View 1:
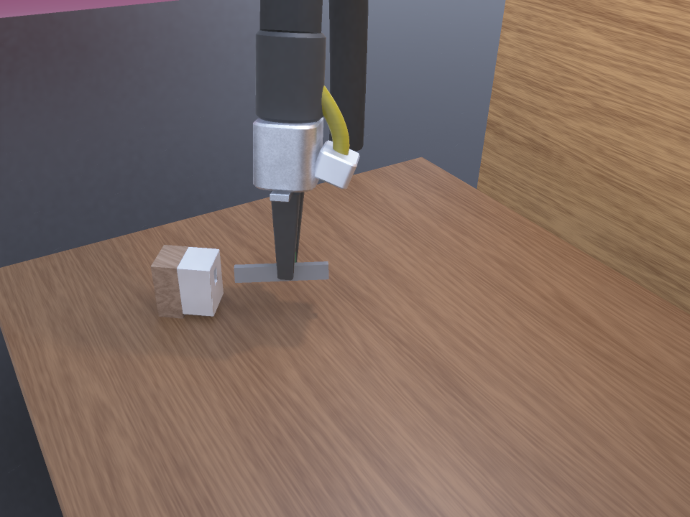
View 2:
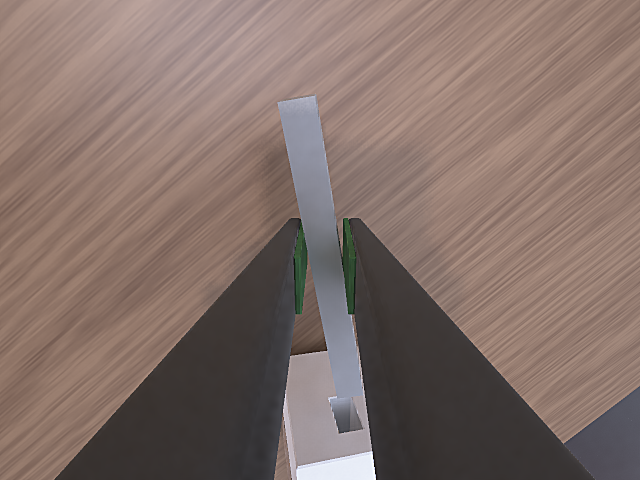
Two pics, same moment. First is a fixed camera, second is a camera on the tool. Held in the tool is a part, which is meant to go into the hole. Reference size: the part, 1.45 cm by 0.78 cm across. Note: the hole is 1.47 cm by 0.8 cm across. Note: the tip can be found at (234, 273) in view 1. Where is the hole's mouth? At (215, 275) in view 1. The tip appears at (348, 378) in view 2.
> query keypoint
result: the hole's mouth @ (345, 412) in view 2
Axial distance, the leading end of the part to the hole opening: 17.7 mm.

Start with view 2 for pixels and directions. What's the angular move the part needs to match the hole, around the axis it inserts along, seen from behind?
12 degrees counterclockwise
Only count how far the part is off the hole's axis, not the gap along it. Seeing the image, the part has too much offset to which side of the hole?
The right
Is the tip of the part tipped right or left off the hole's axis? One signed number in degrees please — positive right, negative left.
9
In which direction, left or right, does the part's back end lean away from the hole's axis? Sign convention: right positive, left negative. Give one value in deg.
-9
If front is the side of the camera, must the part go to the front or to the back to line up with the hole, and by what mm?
To the back, 3.4 mm.
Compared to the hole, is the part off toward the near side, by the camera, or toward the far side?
Toward the near side, 3.4 mm.
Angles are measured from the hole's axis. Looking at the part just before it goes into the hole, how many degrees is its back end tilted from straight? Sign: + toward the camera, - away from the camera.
+4°
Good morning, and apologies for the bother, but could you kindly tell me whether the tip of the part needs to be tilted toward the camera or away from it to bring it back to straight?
Toward
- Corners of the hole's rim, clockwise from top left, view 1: (216, 266), (217, 279), (215, 284), (213, 271)
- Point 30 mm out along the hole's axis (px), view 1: (248, 278)
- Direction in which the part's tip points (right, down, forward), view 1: [-1.00, 0.04, -0.07]
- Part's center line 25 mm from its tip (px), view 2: (337, 313)
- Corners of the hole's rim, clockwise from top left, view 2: (329, 398), (350, 394), (363, 428), (339, 432)
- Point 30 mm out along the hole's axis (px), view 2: (347, 338)
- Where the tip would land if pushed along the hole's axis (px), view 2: (347, 420)
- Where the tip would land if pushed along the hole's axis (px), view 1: (215, 272)
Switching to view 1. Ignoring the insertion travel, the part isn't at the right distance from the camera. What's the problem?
It's too close to the camera.
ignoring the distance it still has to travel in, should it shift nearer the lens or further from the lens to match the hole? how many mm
further from the lens, 1.8 mm
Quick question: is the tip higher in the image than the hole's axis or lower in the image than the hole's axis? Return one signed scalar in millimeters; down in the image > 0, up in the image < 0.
-3.0
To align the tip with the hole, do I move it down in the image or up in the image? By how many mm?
Down, 3.0 mm
